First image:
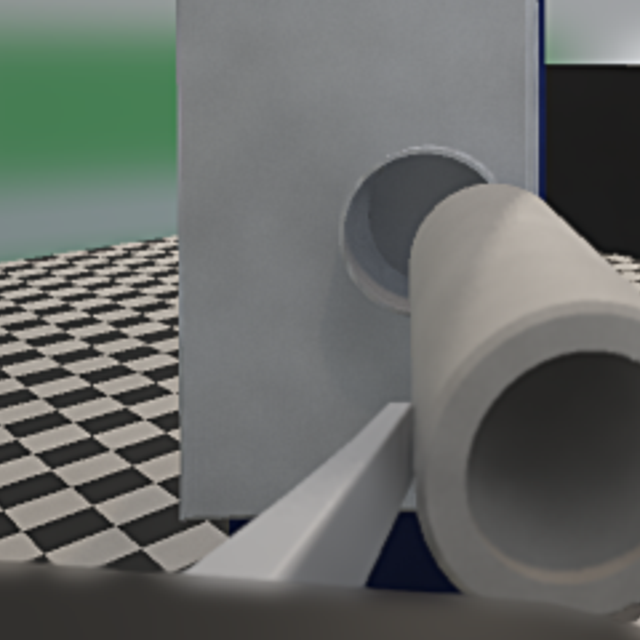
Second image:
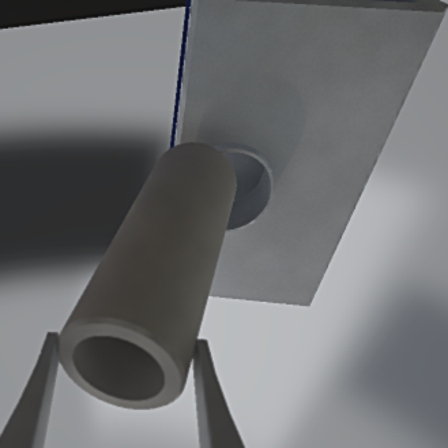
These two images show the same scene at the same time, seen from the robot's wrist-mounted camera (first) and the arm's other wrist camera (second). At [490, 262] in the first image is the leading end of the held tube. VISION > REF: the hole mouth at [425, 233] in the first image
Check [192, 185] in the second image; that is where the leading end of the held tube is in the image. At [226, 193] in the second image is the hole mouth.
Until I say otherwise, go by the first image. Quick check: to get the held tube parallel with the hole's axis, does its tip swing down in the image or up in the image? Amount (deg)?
Up, 1°
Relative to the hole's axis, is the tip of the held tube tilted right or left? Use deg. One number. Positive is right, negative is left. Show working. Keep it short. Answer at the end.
Tip at [490, 262]
50 mm back along its center line: [517, 320]
If it were straight, that would be at [466, 326]
The difference has a component of 50.7 px right
At about 5.44 px/mm, that's 50.7 / 5.44 = 9.3 mm
Its back end leans asin(9.3 / 50) = 11° that way, so its tip points left
Answer: -11
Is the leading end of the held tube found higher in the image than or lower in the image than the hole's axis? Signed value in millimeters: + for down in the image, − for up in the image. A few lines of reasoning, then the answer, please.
Tip at [490, 262], hole at [425, 233]
Gap along the axis ≈ 6.2 mm
Pushed straight in, it lands at [493, 256]
Its miss has a component of 24.2 px down in the image
Scale that way ≈ 3.99 px/mm
Offset = 24.2 / 3.99 = 6.1 mm
Answer: 6.1
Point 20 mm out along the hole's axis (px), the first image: [410, 251]
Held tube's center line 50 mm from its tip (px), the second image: [167, 248]
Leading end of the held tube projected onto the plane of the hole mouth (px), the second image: [192, 178]
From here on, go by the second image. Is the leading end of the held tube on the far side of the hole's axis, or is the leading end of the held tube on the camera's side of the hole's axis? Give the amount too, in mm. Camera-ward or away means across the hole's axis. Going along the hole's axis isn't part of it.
Camera's side, 9.6 mm
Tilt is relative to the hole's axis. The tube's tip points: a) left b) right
b
